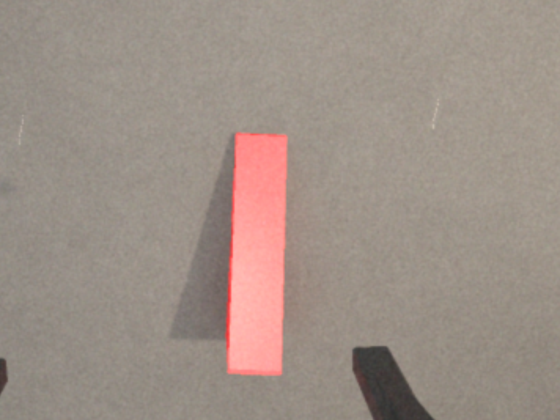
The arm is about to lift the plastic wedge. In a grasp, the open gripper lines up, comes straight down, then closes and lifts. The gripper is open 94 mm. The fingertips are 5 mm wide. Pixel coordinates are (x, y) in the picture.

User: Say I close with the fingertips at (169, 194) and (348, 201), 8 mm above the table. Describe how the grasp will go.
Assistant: It's held firmly, and lifts cleanly.
